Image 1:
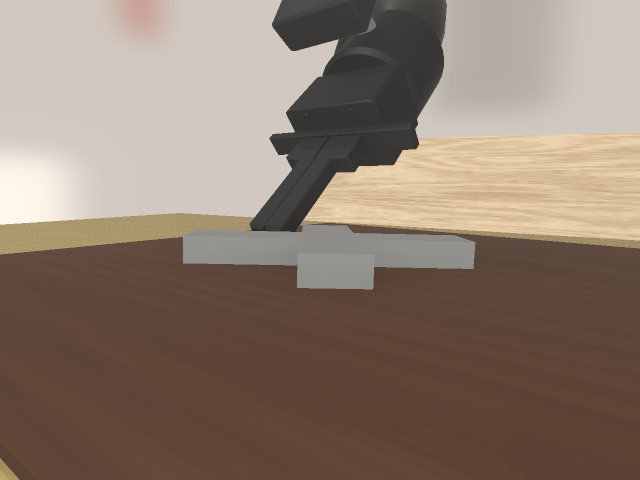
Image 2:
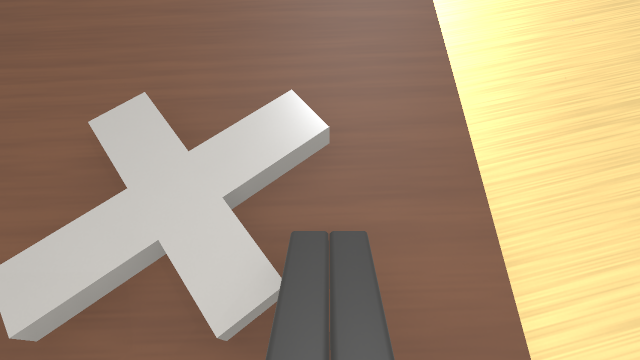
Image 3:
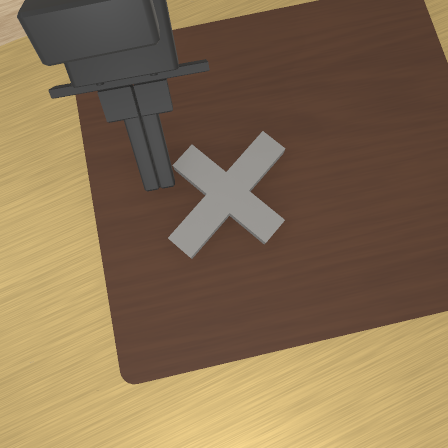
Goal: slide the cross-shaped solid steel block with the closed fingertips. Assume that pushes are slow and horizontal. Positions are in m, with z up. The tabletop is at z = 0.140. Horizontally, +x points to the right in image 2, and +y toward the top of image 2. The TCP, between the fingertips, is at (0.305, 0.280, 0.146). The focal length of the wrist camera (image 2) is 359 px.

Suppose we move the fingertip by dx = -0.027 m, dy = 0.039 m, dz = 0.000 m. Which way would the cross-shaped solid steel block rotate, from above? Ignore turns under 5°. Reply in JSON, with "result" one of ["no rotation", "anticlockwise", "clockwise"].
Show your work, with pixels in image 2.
The push goes from (329, 242) to (257, 143).
In image 2, it goes mostly up.
The center of mass is at (180, 199).
The push's line passes right of the center of mass.
Pushing up, right of the center of mass, turns it counterclockwise.
Answer: {"result": "anticlockwise"}

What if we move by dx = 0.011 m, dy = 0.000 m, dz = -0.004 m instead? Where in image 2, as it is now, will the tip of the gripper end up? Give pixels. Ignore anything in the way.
(362, 245)

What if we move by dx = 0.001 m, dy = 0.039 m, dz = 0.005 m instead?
(329, 134)
